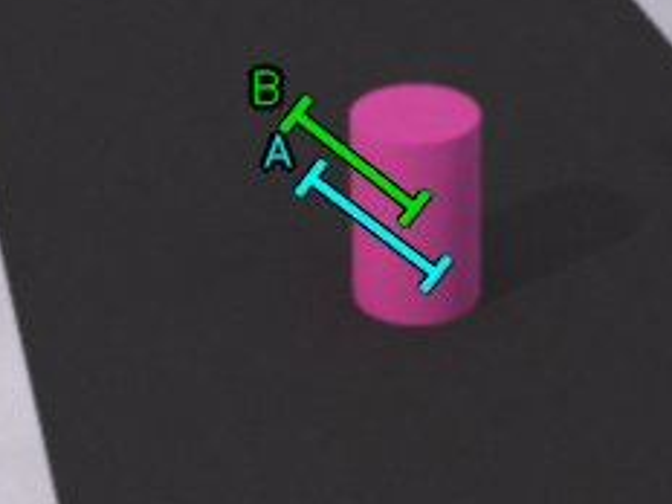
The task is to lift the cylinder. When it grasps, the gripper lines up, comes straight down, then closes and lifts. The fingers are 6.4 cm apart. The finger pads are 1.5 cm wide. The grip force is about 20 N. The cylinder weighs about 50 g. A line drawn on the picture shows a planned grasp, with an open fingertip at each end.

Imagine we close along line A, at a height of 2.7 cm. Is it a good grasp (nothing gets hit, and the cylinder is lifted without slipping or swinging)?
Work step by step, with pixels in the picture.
Open fingertips: (310, 177) and (435, 273)
Way in: clear.
The fingers overlap it by 2.9 cm from their tips.
They meet a corner or a slope.
That's too steep for friction to hold.
Answer: No
